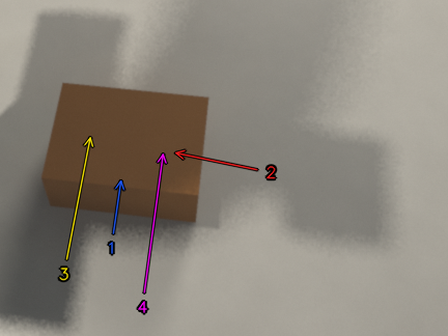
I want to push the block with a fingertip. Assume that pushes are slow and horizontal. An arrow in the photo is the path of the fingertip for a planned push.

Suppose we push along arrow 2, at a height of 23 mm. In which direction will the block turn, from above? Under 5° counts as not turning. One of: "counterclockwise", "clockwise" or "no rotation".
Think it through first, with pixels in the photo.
The push goes from (257, 169) to (175, 153).
In the photo, it goes mostly left.
The center of mass is at (128, 152). Projected to the push's height, it's at (128, 143).
The push's line passes through the center of mass.
Pushing left, through the center of mass, slides it with almost no turn.
Answer: no rotation
